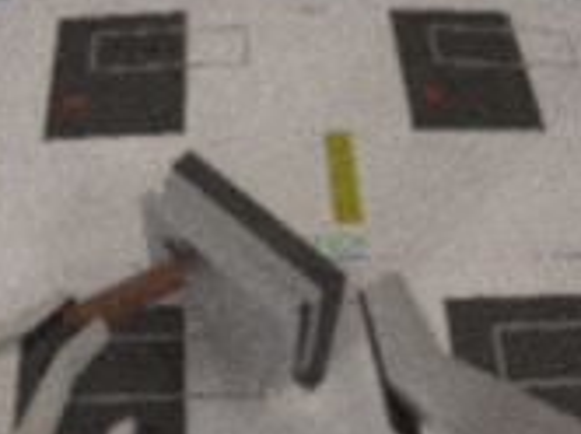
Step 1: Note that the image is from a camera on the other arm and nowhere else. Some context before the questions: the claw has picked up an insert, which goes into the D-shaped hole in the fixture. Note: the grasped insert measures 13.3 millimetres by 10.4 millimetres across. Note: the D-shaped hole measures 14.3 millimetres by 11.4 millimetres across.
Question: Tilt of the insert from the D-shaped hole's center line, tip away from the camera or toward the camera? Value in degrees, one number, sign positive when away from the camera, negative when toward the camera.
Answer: -8
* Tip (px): [180, 272]
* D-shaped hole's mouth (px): [175, 252]
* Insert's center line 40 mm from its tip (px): [84, 319]
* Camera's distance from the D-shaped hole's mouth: 31.6 cm
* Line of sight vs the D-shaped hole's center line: 72°
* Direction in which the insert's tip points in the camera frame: [0.88, -0.44, 0.17]
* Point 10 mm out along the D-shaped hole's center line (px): [155, 268]
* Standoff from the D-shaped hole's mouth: 2.9 mm
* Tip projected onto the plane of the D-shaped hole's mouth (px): [186, 267]
